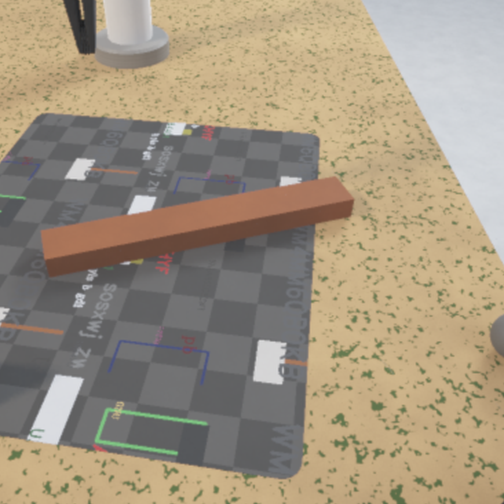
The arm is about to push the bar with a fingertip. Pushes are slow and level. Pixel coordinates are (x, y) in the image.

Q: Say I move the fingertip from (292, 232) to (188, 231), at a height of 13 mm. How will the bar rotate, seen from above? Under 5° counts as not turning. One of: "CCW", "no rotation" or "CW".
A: no rotation
